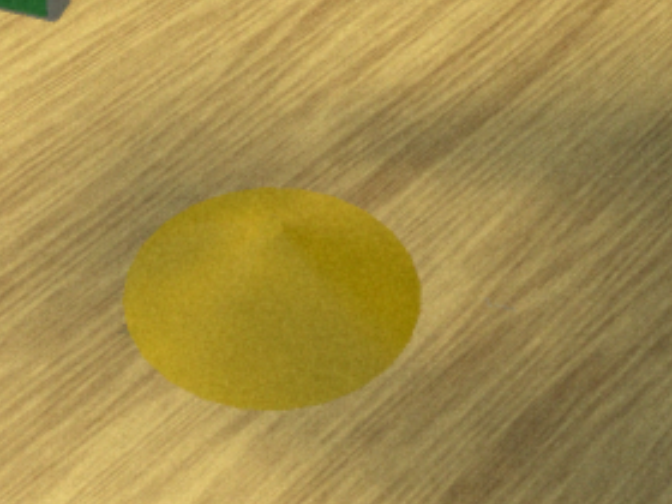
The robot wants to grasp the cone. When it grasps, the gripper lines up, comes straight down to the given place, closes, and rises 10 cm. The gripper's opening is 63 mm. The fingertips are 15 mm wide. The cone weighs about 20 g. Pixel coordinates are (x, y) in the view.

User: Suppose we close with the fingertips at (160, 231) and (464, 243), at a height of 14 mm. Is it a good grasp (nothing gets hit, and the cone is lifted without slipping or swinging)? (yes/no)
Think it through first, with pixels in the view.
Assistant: Way in: clear.
The fingers overlap it by 5 mm from their tips.
They meet a corner or a slope.
That's too steep for friction to hold.
Answer: no
